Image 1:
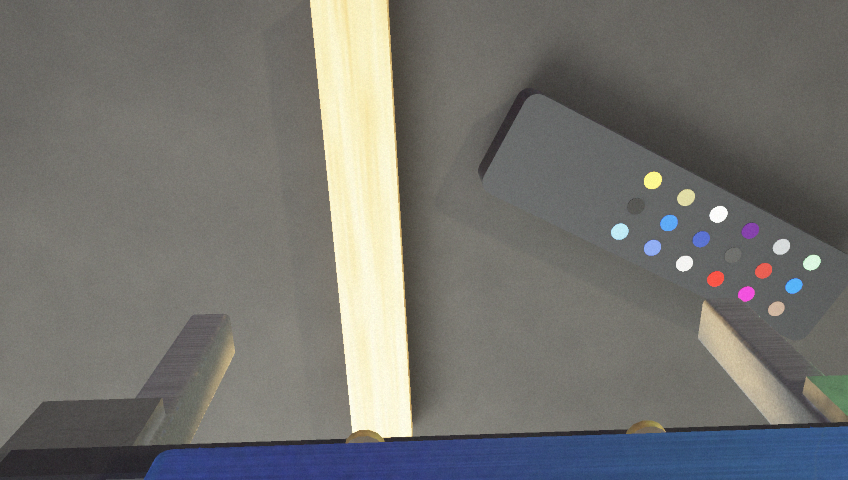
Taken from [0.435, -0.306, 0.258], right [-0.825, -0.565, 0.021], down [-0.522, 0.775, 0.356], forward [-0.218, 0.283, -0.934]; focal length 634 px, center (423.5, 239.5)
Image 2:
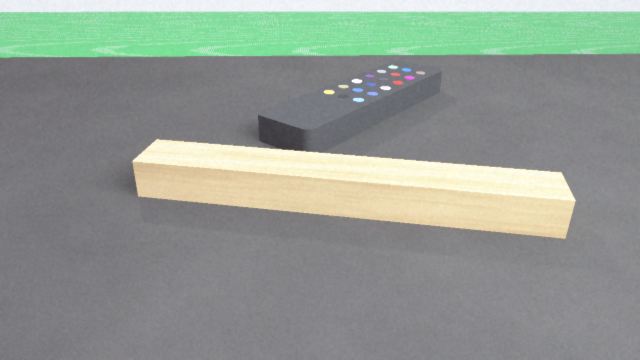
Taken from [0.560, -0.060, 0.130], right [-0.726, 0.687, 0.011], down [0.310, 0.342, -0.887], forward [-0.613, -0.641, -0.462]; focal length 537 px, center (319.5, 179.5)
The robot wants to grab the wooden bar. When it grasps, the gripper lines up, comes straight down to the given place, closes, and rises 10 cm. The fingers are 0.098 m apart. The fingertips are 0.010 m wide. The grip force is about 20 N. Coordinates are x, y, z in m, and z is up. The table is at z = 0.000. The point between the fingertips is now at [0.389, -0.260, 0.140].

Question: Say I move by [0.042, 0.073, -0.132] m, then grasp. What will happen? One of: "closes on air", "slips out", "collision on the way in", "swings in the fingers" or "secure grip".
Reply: collision on the way in

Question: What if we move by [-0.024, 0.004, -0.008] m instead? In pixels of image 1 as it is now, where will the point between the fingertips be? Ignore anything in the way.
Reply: [536, 374]

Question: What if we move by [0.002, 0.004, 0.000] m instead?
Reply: [446, 335]

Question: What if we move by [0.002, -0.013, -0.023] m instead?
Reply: [482, 233]

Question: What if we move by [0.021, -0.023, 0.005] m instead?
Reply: [452, 190]
